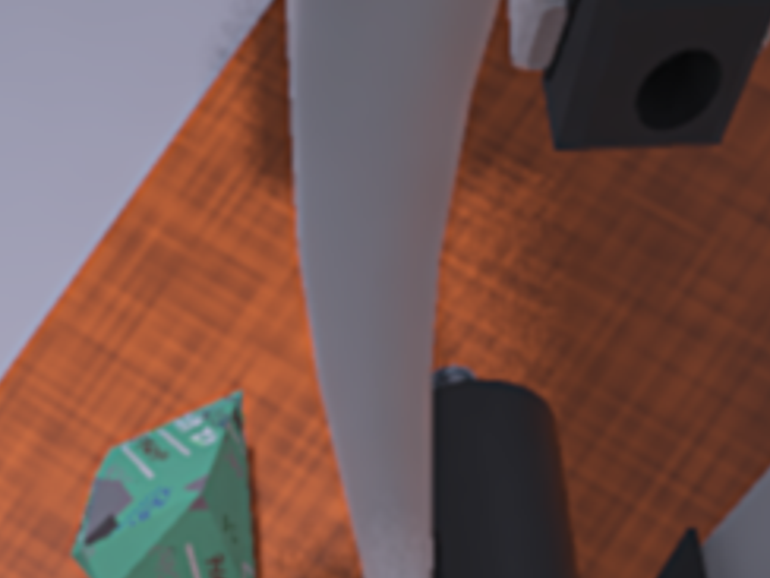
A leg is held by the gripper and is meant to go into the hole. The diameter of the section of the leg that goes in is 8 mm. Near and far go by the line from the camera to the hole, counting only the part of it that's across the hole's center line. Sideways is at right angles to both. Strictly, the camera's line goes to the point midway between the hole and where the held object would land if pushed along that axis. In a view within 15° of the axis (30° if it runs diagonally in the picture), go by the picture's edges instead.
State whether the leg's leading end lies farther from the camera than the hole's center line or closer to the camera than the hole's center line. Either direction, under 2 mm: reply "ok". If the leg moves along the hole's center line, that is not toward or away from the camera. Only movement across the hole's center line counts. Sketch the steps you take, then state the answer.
Tip at [446, 387], hole at [677, 91]
Gap along the axis ≈ 16.5 mm
Pushed straight in, it lands at [436, 295]
Its miss has a component of 106.2 px farther from the camera
Scale that way ≈ 6.87 px/mm
Offset = 106.2 / 6.87 = 15.5 mm
Answer: farther

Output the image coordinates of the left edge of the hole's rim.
[634, 108]

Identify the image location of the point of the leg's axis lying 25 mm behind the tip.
[467, 543]

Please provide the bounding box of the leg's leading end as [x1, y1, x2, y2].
[416, 364, 476, 410]

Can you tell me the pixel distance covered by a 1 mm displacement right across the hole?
10.3

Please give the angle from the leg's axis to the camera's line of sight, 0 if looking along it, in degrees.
46 deg
